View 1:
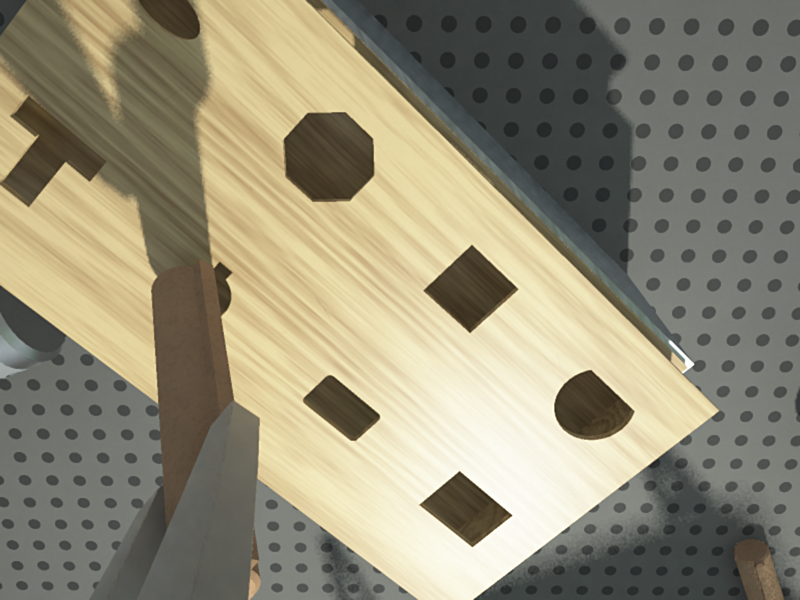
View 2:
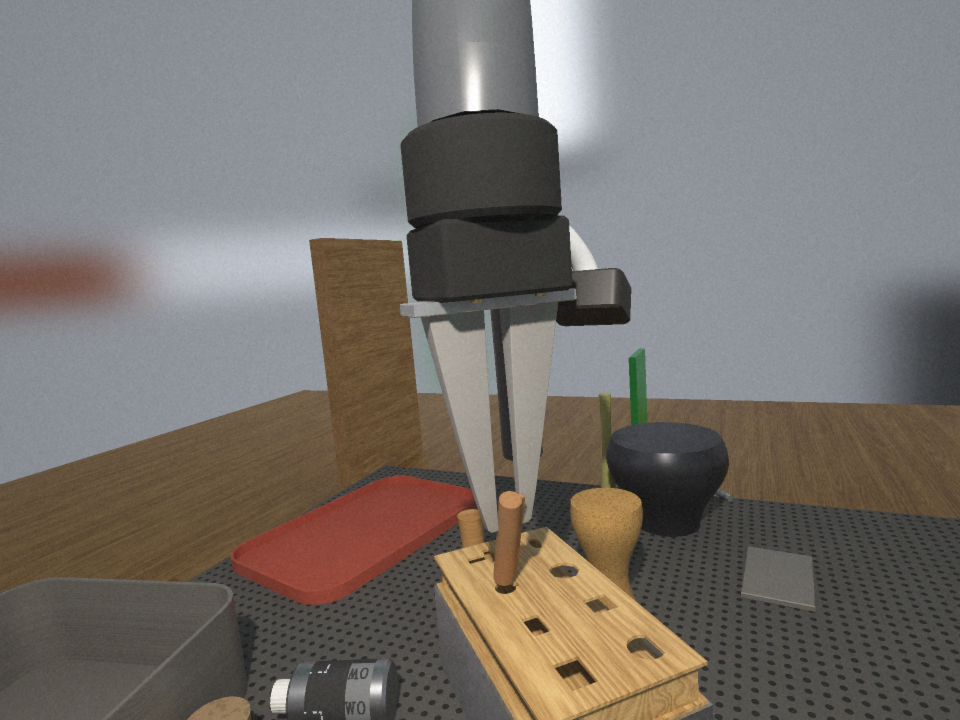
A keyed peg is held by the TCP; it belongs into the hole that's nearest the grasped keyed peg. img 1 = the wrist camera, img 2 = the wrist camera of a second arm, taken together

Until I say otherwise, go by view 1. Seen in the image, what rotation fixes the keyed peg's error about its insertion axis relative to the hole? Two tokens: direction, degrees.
clockwise 5

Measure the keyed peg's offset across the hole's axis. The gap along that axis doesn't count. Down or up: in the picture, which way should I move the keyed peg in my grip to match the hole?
down

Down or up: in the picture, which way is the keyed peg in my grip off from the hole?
up

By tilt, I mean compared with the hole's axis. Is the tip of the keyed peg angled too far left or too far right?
Too far left

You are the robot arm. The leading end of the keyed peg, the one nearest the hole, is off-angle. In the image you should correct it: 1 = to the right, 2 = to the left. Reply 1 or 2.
1

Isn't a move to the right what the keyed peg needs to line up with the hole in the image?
Yes

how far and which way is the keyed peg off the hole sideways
2.1 mm left

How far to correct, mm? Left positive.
-2.1 mm

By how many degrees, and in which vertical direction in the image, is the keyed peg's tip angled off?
19° up

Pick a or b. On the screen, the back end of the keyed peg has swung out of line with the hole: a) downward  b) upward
a
